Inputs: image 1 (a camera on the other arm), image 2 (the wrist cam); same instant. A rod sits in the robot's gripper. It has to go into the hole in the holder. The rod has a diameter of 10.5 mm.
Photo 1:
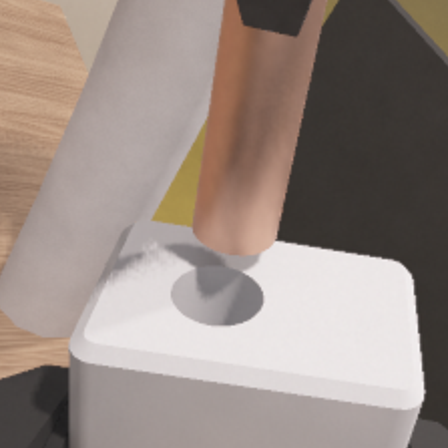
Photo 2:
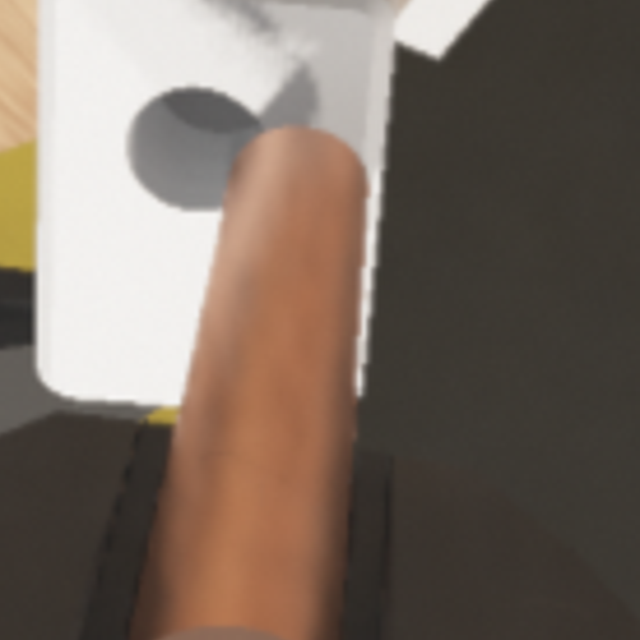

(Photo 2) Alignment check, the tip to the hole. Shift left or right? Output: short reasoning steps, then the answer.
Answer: Tip at [299, 188], hole at [196, 150]
Gap along the axis ≈ 3.8 mm
Pushed straight in, it lands at [303, 163]
Its miss has a component of 107.2 px right
Scale that way ≈ 13.22 px/mm
Offset = 107.2 / 13.22 = 8.1 mm
Answer: Left
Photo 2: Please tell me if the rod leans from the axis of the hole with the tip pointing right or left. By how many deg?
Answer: 1 degree left
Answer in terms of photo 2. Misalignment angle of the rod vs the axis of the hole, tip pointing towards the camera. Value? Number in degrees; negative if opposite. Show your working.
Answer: If it were straight, the rod would be seen about 29° from end-on
It's seen about 31° from end-on
Its back end leans 31 - 29 = 2° away from the camera, so its tip points towards the camera
Answer: 2
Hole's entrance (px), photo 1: [218, 294]
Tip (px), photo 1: [234, 230]
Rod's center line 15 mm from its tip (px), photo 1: [253, 123]
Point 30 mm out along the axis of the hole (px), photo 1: [249, 57]
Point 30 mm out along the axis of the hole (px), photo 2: [126, 381]
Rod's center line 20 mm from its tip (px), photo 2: [276, 348]
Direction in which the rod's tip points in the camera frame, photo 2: [-0.03, -0.42, 0.91]
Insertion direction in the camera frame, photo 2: [-0.02, -0.39, 0.92]
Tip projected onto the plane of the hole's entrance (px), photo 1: [231, 254]
